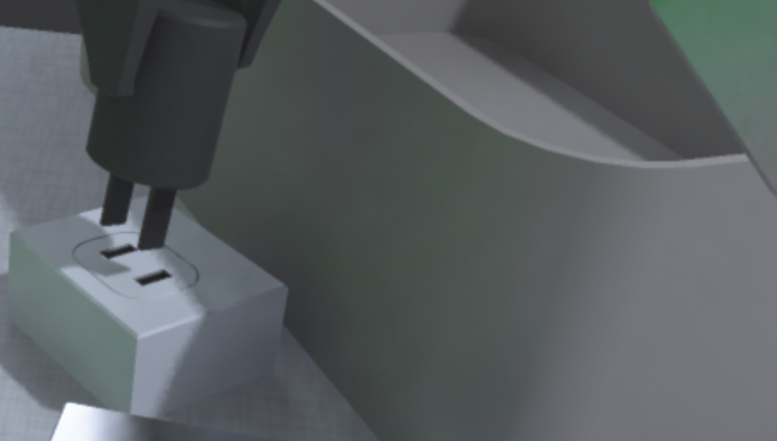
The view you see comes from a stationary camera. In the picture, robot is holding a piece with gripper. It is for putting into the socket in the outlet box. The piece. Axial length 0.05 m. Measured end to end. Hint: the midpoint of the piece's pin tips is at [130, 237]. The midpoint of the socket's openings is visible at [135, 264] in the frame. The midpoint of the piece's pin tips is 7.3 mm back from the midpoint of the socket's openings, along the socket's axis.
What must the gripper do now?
Swing the piece's rear end 7° left and 8° toward the camera, pivoting on its lower end. Roll it 3° clockwise, as seen from its rear end. Shift the piece 1.6 mm right and 1.4 mm away from the camera. Then slide it straight in.
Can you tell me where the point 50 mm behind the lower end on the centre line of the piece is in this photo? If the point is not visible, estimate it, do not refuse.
[183, 3]
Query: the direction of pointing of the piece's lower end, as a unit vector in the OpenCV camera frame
[-0.22, 0.88, 0.43]
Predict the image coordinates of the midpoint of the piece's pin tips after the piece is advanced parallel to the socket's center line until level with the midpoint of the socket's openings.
[128, 266]
